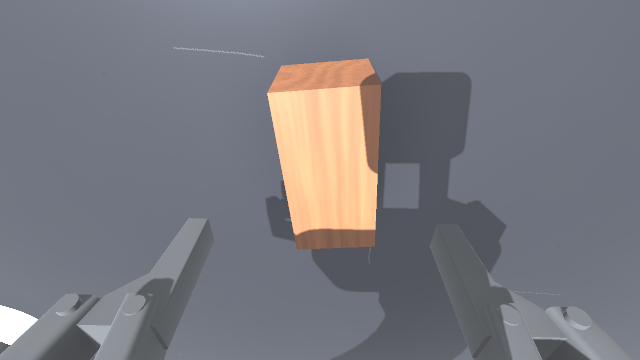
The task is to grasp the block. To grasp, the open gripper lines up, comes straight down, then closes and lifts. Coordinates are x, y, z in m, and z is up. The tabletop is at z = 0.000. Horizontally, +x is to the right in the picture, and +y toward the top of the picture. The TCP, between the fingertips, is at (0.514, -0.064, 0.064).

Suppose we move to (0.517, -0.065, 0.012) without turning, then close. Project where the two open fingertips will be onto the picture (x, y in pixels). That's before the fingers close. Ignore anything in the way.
(254, 152) and (406, 155)

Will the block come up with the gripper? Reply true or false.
true

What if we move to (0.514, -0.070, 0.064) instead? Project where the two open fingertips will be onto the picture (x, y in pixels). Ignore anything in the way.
(215, 242) and (429, 247)

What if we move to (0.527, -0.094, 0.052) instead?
(267, 259) and (439, 263)

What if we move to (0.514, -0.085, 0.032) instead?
(244, 212) and (401, 216)
